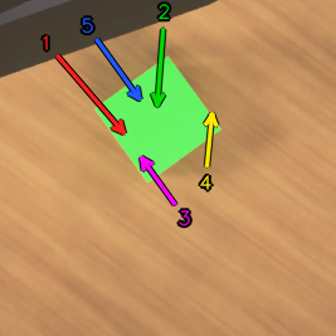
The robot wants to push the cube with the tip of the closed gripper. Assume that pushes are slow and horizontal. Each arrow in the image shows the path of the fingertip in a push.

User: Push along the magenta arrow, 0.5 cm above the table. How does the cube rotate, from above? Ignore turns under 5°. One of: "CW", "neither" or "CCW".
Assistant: CW
